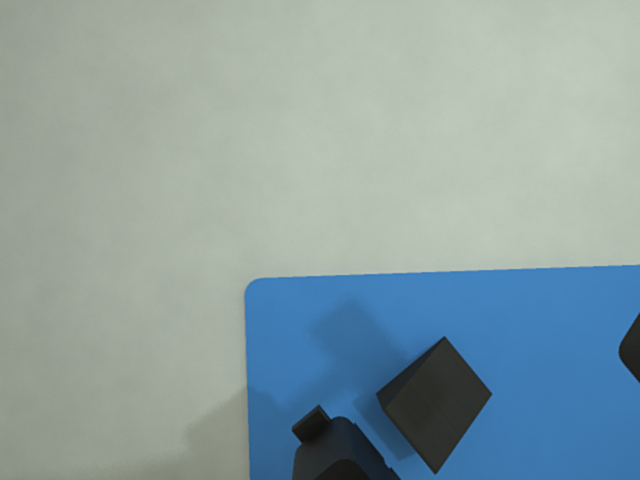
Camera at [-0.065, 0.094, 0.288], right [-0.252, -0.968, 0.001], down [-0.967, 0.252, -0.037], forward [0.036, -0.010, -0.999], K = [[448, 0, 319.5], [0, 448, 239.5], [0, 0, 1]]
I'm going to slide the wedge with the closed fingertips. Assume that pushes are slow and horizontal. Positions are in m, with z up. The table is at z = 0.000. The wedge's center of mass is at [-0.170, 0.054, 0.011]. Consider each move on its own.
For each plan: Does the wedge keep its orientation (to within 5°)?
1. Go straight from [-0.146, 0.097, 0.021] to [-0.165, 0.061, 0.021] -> No
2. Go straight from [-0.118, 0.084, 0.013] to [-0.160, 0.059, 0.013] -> Yes
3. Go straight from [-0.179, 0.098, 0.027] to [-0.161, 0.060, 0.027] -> No
